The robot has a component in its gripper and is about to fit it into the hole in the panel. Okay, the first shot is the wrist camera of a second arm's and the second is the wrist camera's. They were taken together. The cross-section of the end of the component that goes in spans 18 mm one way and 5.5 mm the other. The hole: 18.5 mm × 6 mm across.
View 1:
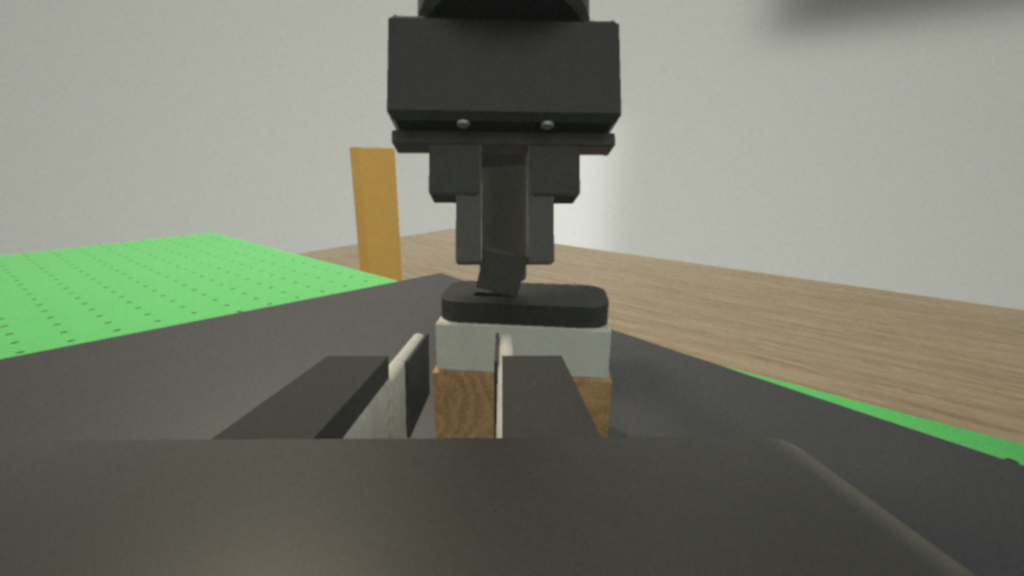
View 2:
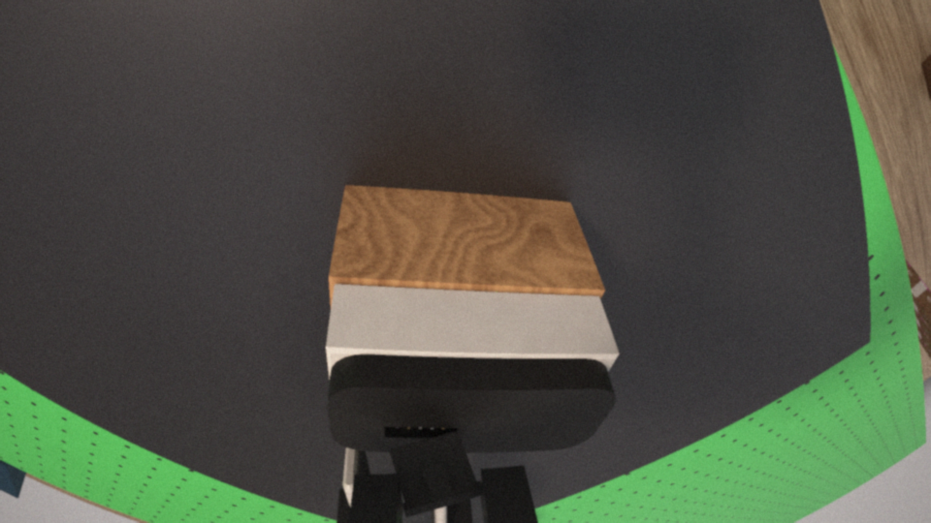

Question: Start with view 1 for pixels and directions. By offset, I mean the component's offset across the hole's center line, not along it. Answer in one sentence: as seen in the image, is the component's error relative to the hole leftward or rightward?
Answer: Its error is rightward.

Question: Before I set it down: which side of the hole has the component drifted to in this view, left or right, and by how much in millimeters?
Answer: Right, 0.7 millimeters

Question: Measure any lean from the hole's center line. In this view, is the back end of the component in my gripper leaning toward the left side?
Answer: No

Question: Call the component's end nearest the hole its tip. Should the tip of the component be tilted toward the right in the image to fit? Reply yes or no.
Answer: yes

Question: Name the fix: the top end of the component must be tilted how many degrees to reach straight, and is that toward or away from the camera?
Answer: 2 degrees away from the camera

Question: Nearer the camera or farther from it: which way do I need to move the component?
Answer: Farther from it.

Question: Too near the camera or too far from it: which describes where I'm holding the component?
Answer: Too near the camera.

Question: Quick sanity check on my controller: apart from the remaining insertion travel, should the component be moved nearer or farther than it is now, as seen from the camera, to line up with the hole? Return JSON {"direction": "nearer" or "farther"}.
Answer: {"direction": "farther"}
